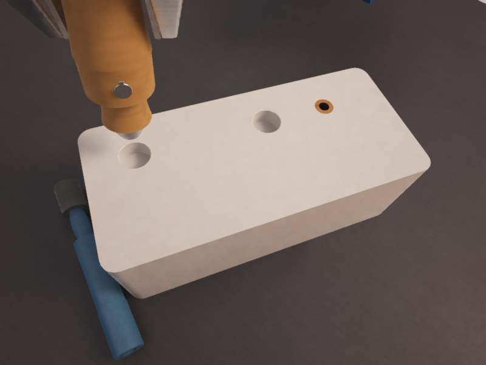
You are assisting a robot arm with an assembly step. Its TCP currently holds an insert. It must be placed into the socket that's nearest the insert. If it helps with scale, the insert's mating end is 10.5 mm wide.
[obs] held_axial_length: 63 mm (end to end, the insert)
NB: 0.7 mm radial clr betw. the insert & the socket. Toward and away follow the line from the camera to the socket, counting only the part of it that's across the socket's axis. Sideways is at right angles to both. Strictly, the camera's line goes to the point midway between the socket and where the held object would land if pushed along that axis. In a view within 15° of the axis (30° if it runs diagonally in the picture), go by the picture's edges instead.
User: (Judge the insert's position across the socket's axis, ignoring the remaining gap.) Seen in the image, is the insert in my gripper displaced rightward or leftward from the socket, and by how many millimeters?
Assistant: Rightward, 1.3 mm

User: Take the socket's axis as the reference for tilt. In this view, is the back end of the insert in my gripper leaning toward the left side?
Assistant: No

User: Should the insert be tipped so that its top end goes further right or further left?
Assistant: left

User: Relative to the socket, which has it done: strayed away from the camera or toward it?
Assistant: toward

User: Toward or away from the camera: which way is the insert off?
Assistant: Toward the camera

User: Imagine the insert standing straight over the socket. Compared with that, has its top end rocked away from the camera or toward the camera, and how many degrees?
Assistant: Away from the camera, 7 degrees.

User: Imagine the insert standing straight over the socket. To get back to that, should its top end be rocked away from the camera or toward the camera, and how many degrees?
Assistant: Toward the camera, 7 degrees.
